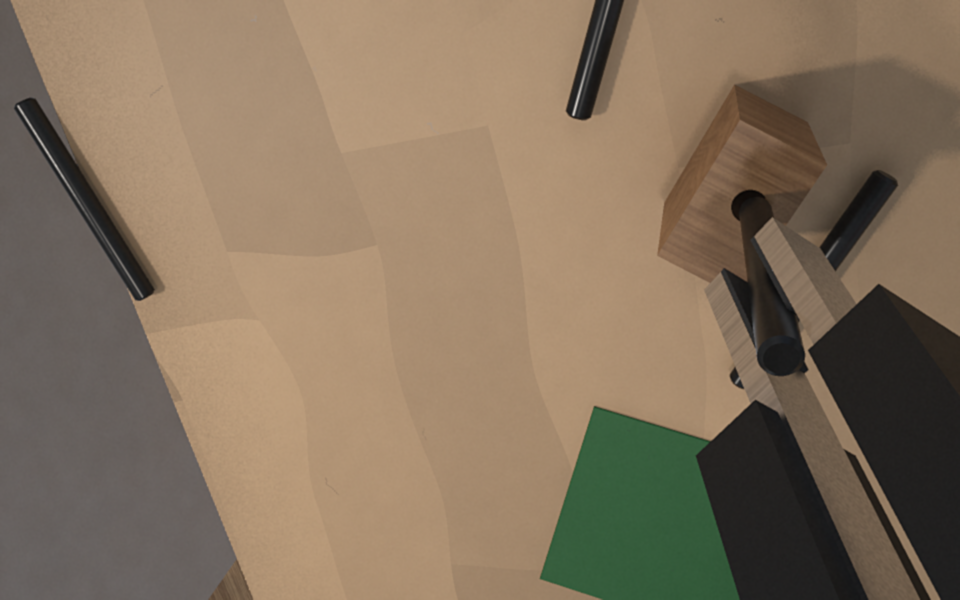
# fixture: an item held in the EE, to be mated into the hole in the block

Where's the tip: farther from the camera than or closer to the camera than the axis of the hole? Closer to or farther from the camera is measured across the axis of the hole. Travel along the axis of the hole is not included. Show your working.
Tip at (755, 211), hole at (749, 206)
Gap along the axis ≈ 0.2 mm
Pushed straight in, it lands at (755, 210)
Its miss has a component of 5.0 px farther from the camera
Scale that way ≈ 3.75 px/mm
Offset = 5.0 / 3.75 = 1.3 mm
Answer: farther
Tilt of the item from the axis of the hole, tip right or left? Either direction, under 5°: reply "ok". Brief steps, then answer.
Tip at (755, 211)
50 mm back along its center line: (769, 290)
If it were straight, that would be at (768, 289)
The difference has a component of 1.1 px right
At about 5.19 px/mm, that's 1.1 / 5.19 = 0.2 mm
Its back end leans asin(0.2 / 50) = 0° that way
Answer: ok
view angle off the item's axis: 19°
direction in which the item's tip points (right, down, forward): [0.22, -0.41, 0.89]
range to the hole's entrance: 23.4 cm
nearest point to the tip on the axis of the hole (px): (749, 206)
